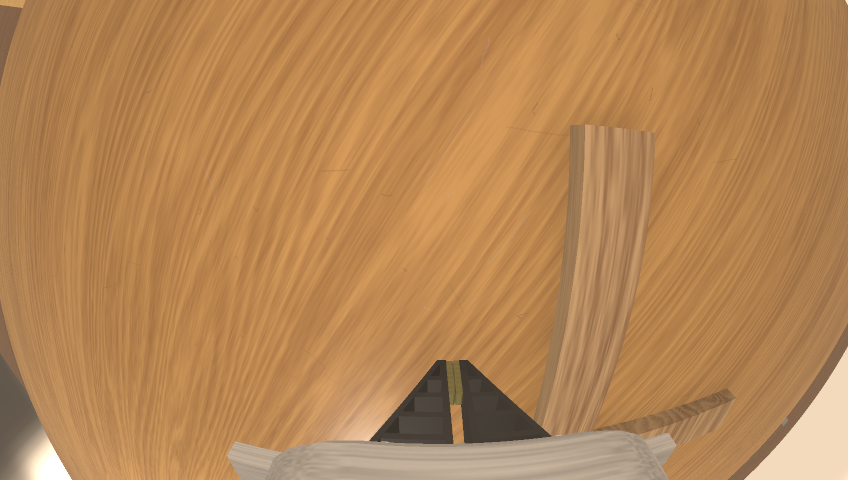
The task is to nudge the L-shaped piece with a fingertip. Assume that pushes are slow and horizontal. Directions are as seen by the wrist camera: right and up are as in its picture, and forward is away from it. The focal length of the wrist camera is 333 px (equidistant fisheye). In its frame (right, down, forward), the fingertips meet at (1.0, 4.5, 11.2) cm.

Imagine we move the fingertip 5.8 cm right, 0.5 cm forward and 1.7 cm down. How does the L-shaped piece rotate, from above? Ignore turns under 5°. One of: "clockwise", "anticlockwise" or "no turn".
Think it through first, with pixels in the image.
The push goes from (451, 366) to (588, 389).
In the image, it goes mostly right.
The center of mass is at (624, 395).
The push's line passes through the center of mass.
Pushing right, through the center of mass, slides it with almost no turn.
Answer: no turn

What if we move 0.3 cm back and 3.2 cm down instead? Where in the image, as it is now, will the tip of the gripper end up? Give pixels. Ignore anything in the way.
(450, 442)
